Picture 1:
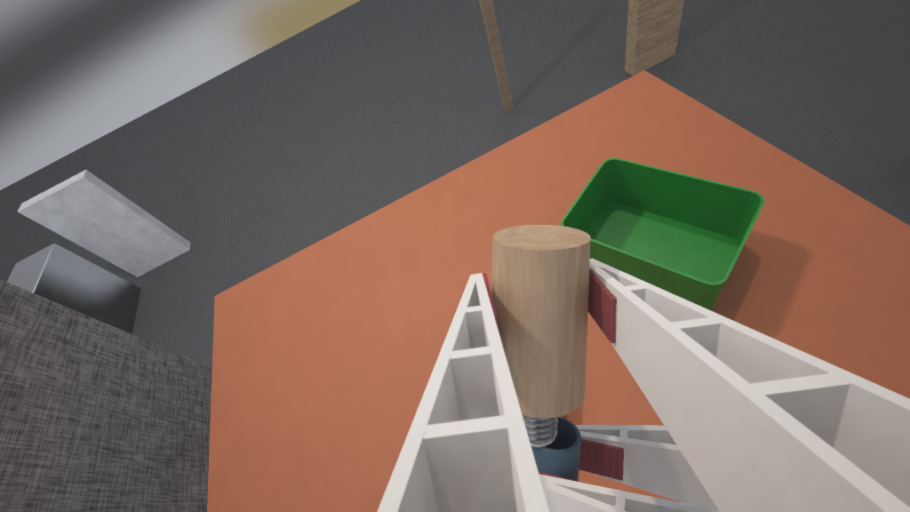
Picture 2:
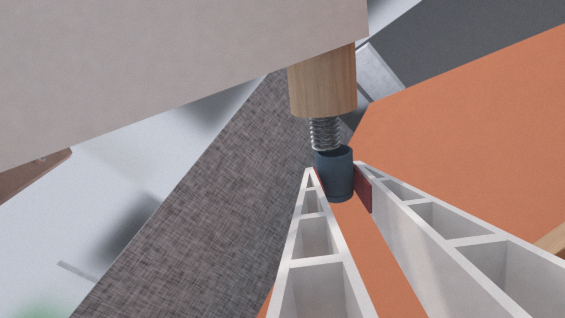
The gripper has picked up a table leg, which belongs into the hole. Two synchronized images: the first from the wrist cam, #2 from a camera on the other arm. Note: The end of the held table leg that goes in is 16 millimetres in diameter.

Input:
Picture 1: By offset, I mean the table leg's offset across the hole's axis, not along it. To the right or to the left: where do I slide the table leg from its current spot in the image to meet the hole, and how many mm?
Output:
To the right, 6.8 mm
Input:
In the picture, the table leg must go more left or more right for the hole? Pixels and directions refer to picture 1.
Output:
More right
